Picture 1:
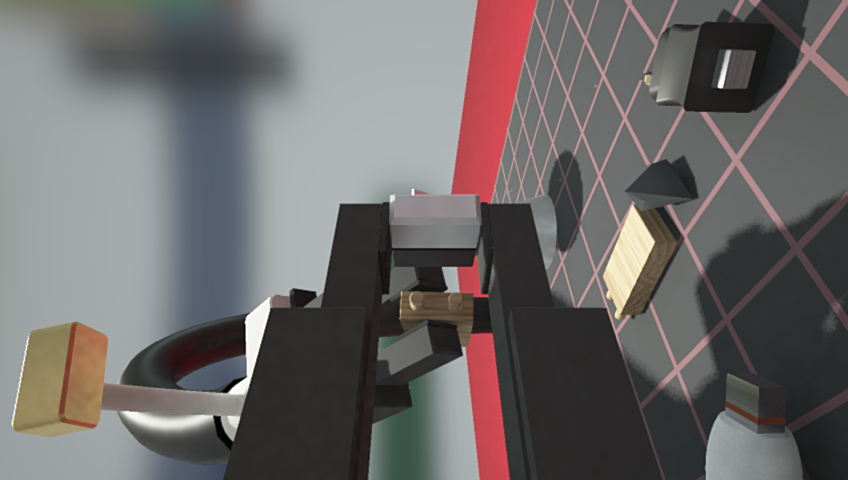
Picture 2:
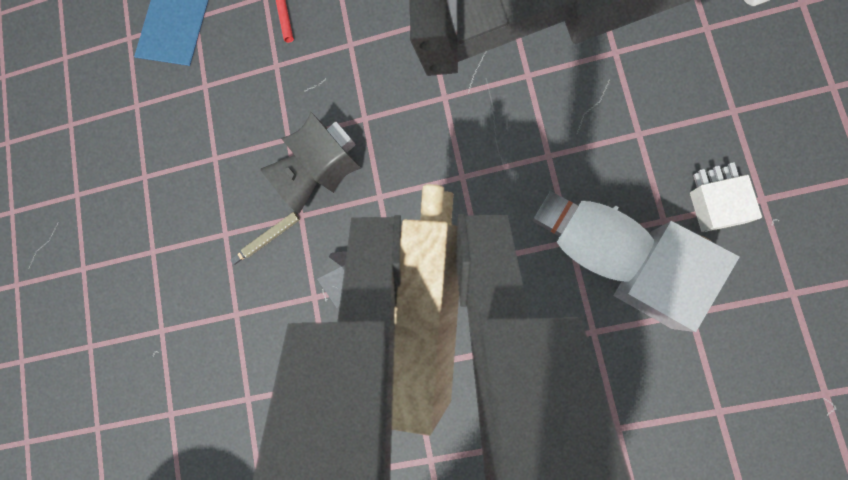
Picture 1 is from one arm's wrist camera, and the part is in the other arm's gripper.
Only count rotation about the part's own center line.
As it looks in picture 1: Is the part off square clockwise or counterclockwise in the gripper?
clockwise
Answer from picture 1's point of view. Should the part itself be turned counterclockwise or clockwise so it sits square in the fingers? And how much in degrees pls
counterclockwise, 14°
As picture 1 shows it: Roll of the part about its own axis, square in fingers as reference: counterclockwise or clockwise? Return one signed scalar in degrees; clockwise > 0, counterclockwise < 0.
14
